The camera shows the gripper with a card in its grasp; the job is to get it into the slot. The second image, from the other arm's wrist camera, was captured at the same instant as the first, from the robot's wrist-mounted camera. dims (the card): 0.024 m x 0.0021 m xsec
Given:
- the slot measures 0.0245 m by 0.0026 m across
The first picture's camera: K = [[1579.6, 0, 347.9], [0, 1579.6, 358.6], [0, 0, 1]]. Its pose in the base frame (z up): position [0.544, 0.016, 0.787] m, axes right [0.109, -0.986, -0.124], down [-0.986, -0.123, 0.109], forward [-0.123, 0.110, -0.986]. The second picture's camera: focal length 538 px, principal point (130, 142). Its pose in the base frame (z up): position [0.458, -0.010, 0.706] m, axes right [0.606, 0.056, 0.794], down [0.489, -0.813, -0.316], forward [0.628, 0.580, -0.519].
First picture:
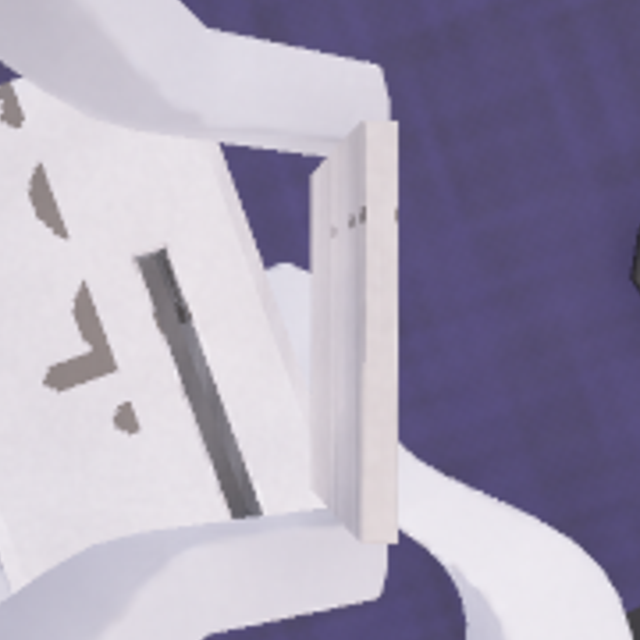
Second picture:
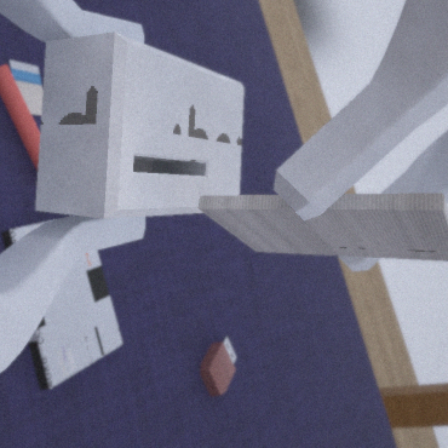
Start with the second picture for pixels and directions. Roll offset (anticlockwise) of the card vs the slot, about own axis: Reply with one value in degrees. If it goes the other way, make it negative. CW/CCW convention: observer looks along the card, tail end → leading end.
-20
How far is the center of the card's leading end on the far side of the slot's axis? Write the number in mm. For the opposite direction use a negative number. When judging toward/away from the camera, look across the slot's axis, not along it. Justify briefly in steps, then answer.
Leading end at (229, 226), slot at (175, 167)
Gap along the axis ≈ 10.1 mm
Pushed straight in, it lands at (177, 220)
Its miss has a component of 6.2 px further from the camera
Scale that way ≈ 2.9 px/mm
Offset = 6.2 / 2.9 = 2.1 mm
=> +2.1
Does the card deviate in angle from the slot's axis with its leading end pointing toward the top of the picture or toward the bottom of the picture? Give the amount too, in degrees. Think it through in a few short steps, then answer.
Leading end at (229, 226)
30 mm back along its center line: (436, 231)
If it were straight, that would be at (435, 249)
The difference has a component of 18.0 px toward the top of the picture
At about 7.5 px/mm, that's 18.0 / 7.5 = 2.4 mm
Its tail end leans asin(2.4 / 30) = 5° that way, so its leading end points toward the bottom of the picture
=> 5 degrees down
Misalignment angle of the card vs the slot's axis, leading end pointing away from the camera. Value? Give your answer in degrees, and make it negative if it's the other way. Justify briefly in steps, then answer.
If it were straight, the card would be seen about 65° from end-on
It's seen about 66° from end-on
Its tail end leans 66 - 65 = 1° further from the camera, so its leading end points nearer to the camera
=> -1
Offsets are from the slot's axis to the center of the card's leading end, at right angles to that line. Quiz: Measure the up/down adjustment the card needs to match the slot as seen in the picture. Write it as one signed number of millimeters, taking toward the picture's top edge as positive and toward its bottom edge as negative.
+9.3 mm
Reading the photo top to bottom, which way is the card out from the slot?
Toward the bottom
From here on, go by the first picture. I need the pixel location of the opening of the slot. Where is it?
(202, 392)
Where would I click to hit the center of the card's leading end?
(323, 332)
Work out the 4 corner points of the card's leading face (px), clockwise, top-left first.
(310, 175), (337, 176), (337, 488), (310, 488)
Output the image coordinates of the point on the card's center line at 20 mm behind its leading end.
(354, 332)
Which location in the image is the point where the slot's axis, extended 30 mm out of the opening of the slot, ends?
(252, 407)
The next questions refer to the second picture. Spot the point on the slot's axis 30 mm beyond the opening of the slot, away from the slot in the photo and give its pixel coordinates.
(355, 175)
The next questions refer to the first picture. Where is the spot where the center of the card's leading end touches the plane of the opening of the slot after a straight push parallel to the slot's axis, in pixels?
(301, 333)
